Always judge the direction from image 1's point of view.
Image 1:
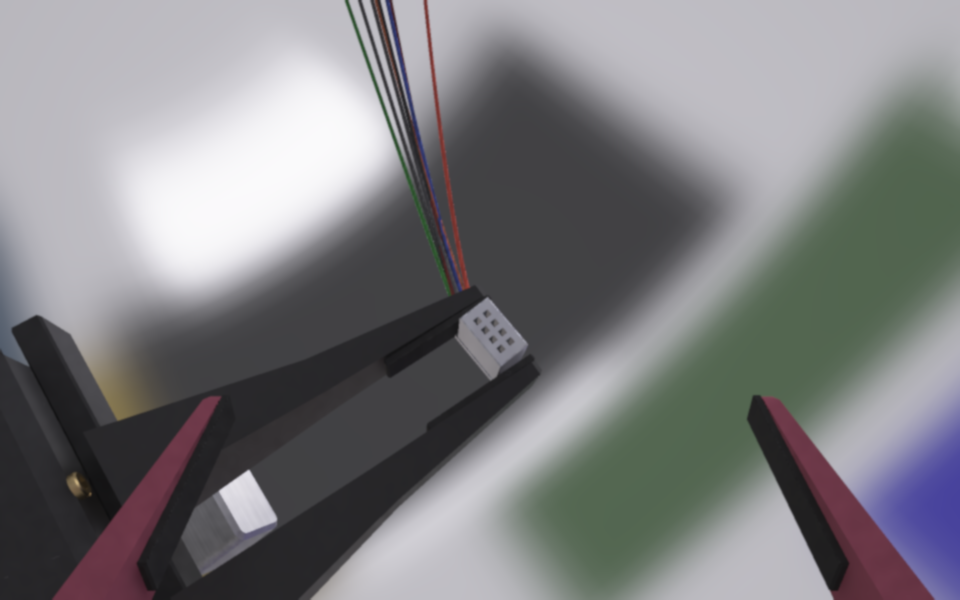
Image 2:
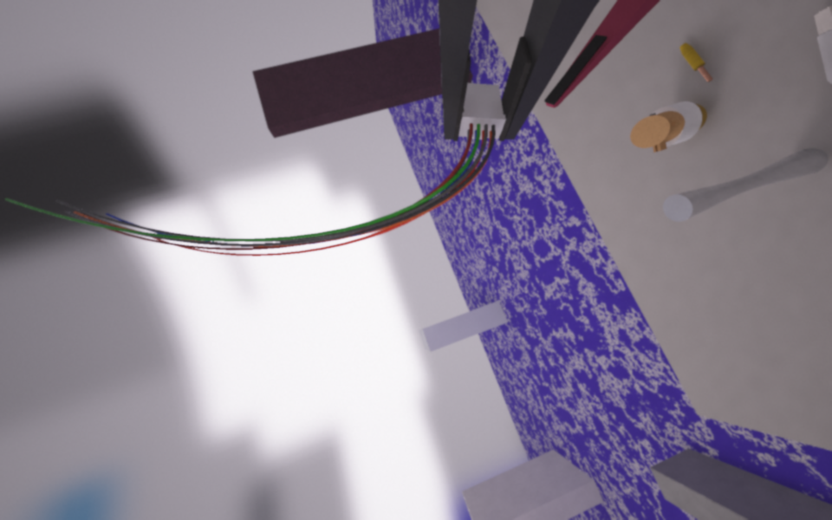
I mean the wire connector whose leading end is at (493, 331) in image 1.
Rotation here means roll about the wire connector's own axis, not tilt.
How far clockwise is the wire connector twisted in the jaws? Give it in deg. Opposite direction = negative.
-4
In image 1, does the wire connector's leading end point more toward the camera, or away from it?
toward
